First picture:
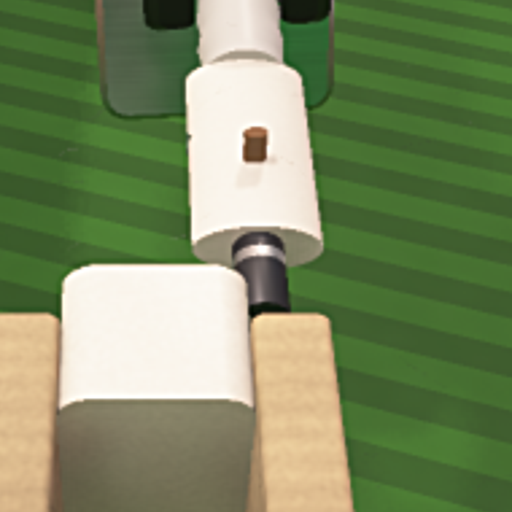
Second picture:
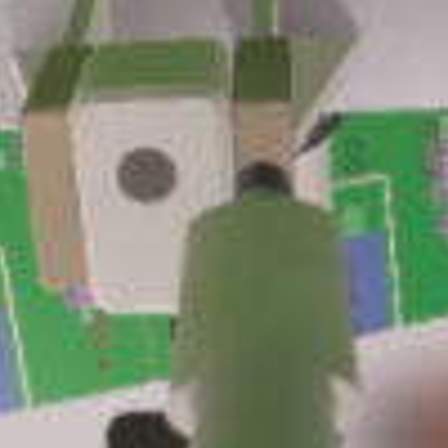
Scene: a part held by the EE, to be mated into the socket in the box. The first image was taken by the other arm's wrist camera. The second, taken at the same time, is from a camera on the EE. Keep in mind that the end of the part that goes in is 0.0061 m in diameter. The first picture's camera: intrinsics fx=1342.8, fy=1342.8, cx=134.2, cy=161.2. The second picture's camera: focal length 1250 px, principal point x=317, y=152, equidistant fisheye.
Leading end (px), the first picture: x=263, y=318
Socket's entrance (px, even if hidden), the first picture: x=146, y=370
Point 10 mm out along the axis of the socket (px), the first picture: x=146, y=295
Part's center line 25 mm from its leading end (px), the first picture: x=250, y=156
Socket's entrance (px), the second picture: x=146, y=175
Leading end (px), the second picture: x=262, y=186
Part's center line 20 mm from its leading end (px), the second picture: x=263, y=285
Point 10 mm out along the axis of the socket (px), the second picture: x=139, y=217
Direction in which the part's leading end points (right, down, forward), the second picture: [-0.04, -0.41, 0.91]
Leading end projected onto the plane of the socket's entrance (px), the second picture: x=262, y=152
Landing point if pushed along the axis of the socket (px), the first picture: x=269, y=383

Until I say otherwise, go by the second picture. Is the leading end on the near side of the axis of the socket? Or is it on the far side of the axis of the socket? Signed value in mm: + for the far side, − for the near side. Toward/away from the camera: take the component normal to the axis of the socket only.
-4.2

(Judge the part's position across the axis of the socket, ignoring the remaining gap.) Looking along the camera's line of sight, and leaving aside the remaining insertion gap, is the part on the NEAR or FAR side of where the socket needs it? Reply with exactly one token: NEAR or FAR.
NEAR

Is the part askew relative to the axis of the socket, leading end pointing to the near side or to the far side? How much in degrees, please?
0°
